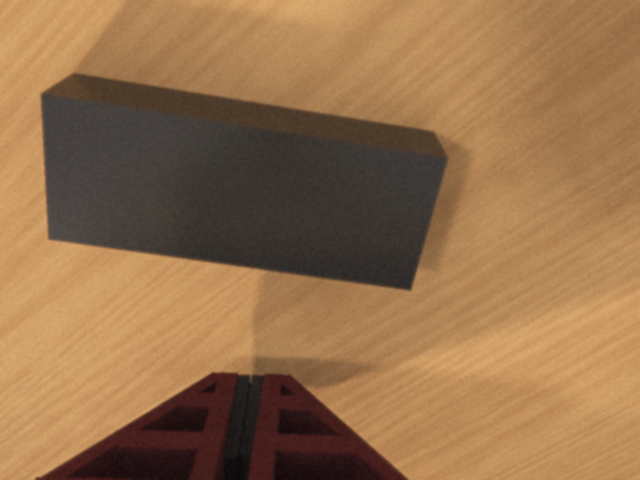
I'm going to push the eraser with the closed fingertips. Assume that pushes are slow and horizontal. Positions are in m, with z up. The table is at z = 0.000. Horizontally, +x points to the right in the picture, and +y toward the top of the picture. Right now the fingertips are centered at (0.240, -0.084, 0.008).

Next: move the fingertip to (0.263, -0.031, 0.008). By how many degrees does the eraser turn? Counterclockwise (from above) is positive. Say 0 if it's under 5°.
48

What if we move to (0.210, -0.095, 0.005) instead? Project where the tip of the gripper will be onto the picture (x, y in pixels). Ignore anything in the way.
(113, 436)

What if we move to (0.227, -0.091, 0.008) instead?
(191, 434)
